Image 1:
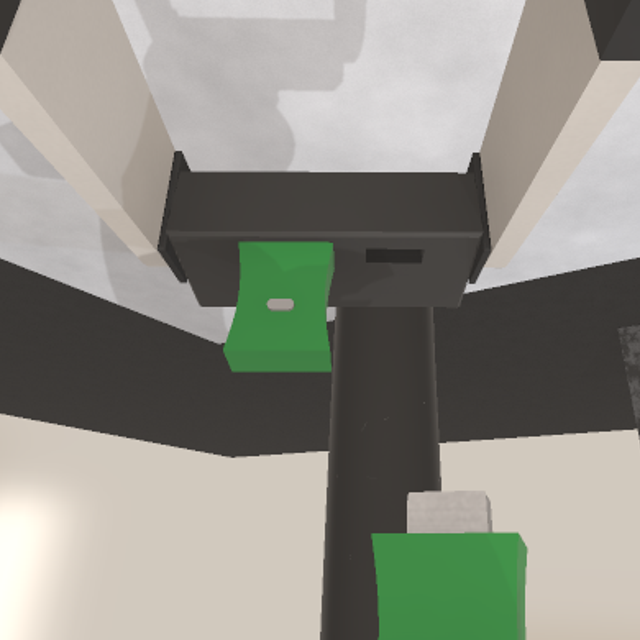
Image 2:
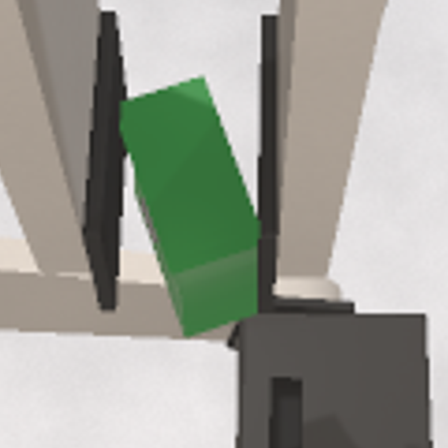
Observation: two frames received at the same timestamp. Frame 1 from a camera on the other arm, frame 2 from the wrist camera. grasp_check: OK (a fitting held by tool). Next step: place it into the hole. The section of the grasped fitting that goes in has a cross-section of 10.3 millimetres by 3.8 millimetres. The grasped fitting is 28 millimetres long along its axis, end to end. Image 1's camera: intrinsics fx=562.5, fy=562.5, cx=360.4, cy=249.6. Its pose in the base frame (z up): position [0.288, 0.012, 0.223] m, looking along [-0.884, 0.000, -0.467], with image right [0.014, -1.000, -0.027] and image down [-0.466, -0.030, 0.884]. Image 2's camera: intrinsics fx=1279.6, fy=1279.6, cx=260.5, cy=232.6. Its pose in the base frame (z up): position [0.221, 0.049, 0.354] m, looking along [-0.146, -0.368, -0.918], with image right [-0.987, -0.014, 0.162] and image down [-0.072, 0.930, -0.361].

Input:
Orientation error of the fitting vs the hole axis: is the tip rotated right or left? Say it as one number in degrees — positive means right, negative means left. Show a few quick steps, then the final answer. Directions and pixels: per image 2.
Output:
Tip at [200, 265]
20 mm back along its center line: [192, 203]
If it were straight, that would be at [199, 190]
The difference has a component of 6.3 px left
At about 10.04 px/mm, that's 6.3 / 10.04 = 0.6 mm
Its tail end leans asin(0.6 / 20) = 2° that way, so its tip points right
So: +2
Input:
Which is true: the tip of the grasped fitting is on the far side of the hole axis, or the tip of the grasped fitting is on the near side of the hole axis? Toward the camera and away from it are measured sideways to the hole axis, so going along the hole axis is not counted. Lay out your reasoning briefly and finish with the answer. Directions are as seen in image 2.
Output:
Image 2: tip at [200, 265], hole at [286, 415]
Image 1: tip at [448, 494], hole at [394, 256]
Let g be the gap along the axis, d the offset away from image 2's camera, and s the offset to the right in image 2
s ≈ -12.7 mm
In image 2 it looks 14.5 mm out along the axis: 0.27 g + 0.96 d + 0.12 s = 14.5
In image 1 it looks 32.2 mm out along the axis: 0.83 g + 0.09 d + 0.56 s = 32.2
Solving: g = 47.0 mm, d = 3.5 mm
So: far side
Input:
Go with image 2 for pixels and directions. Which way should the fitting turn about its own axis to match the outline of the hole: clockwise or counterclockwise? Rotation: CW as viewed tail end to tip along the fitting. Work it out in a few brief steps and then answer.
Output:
Across its tip, its midline runs from [185, 270] to [216, 260]
Matched to the hole, that would run from [185, 265] to [216, 265]
So it's rolled about 20° counterclockwise
So: clockwise
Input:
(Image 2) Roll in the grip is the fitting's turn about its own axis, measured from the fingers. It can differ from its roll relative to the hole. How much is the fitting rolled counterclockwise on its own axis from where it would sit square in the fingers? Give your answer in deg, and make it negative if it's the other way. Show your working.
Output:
Across its tip, its midline runs from [185, 270] to [216, 260]
Square in the fingers, that would run from [185, 265] to [216, 265]
So it's rolled about 20° counterclockwise
So: +20
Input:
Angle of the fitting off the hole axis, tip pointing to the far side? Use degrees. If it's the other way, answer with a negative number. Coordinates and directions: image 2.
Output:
+4
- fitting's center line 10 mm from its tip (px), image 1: [451, 581]
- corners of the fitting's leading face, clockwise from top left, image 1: [409, 492], [483, 490], [488, 497], [416, 499]
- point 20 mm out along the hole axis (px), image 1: [399, 348]
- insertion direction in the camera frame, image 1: [-0.01, -0.82, 0.57]
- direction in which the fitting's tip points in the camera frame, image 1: [0.06, -0.80, 0.60]
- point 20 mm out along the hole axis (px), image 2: [294, 375]
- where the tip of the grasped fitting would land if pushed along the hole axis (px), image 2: [202, 383]
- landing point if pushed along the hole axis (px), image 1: [424, 217]
